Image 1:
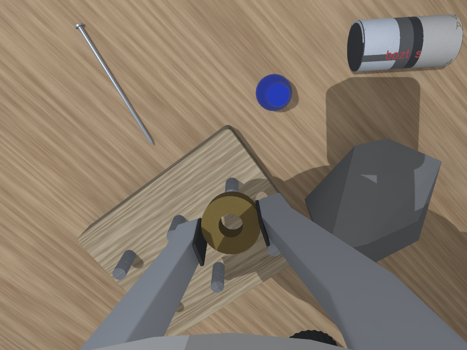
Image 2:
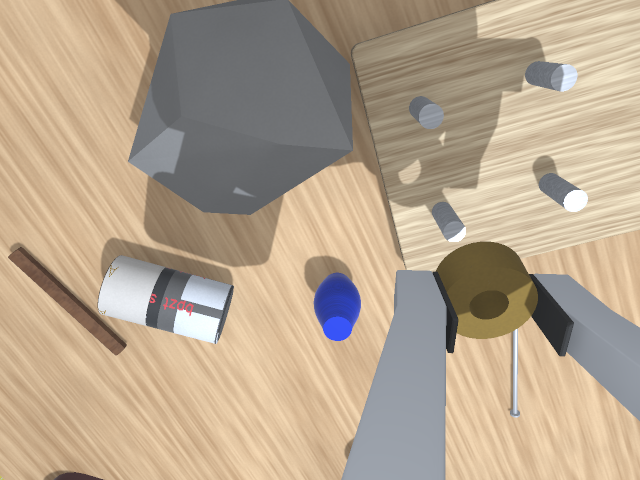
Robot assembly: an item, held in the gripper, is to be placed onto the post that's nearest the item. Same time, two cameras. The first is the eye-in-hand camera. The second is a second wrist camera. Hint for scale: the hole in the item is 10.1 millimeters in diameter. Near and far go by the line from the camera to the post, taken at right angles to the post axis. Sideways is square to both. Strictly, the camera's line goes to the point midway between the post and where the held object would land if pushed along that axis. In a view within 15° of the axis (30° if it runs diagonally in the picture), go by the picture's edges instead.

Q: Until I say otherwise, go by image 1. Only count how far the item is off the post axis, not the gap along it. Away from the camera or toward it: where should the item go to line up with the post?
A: Away from it
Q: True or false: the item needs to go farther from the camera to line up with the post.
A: True
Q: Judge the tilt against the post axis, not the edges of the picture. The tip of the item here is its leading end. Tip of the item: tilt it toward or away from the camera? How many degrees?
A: Toward, 10°
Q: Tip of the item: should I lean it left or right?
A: Left.
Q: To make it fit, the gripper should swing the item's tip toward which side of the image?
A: Left
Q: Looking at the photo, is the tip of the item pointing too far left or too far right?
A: It's pointing too far right.
